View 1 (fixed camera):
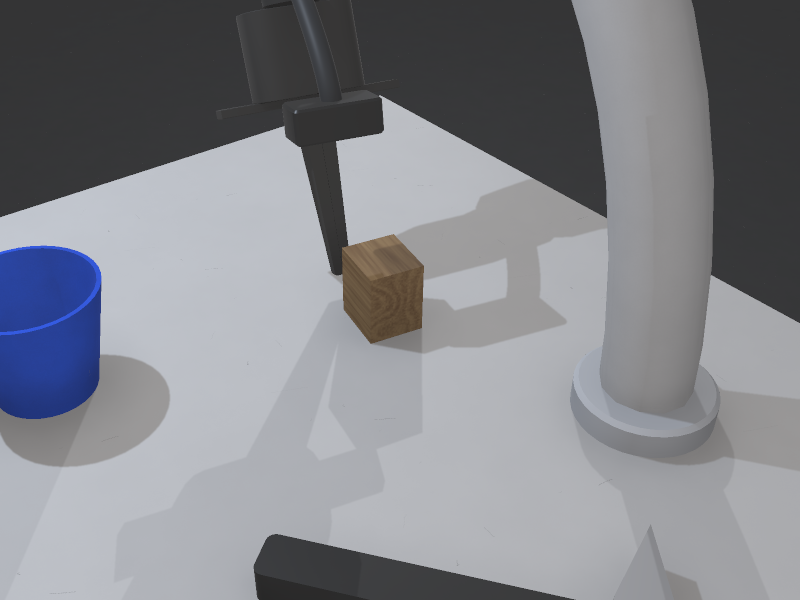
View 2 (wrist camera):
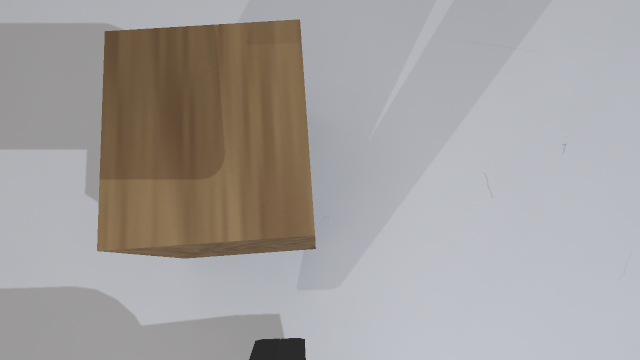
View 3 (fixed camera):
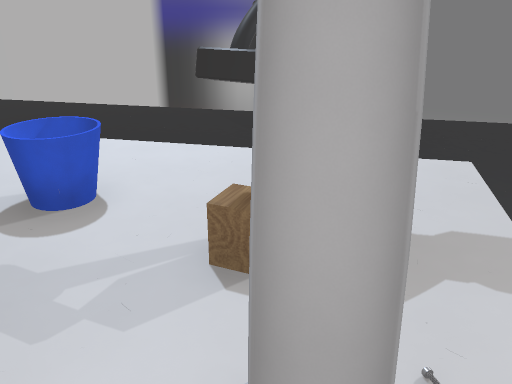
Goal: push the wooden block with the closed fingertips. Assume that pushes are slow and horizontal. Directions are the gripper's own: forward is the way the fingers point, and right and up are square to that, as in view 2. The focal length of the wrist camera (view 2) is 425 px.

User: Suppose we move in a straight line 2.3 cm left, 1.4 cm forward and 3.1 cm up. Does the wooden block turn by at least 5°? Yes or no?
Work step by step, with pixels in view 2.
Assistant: The push goes from (281, 348) to (197, 221).
In view 2, it goes mostly up.
The center of mass is at (231, 161). Projected to the push's height, it's at (241, 174).
The push's line passes left of the center of mass.
Pushing up, left of the center of mass, turns it clockwise.
Answer: Yes
